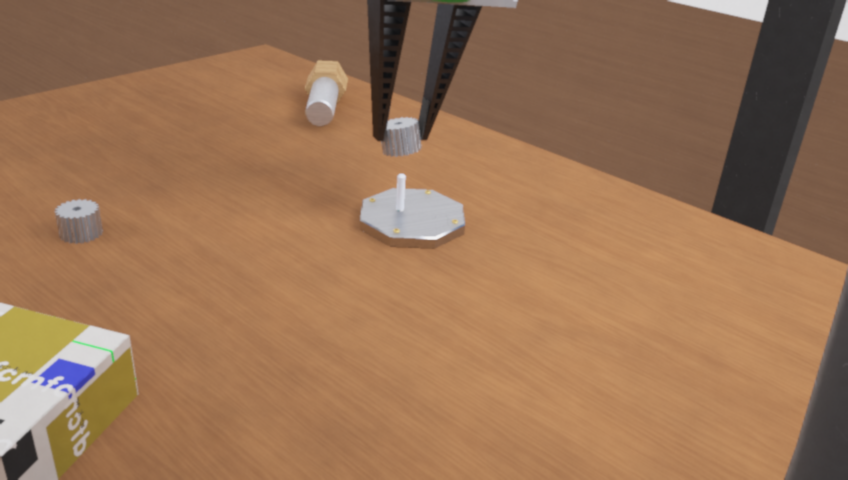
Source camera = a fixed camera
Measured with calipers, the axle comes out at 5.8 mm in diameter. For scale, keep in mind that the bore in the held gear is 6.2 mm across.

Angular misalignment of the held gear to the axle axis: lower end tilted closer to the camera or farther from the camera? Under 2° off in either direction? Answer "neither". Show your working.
If it were straight, the held gear would be seen about 66° from end-on
It's seen about 72° from end-on
Its top leans 72 - 66 = 6° farther from the camera, so its lower end points closer to the camera
=> Closer
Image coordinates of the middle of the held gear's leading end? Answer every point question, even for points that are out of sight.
(402, 150)
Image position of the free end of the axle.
(401, 174)
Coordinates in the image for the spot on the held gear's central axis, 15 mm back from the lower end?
(399, 130)
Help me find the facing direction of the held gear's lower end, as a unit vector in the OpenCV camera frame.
[0.13, 0.90, 0.41]
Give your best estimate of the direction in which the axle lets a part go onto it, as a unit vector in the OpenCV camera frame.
[-0.06, 0.87, 0.50]
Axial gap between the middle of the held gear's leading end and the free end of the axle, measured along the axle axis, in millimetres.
19.1 mm
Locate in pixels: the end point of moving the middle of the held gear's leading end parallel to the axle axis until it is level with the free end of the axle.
(401, 174)
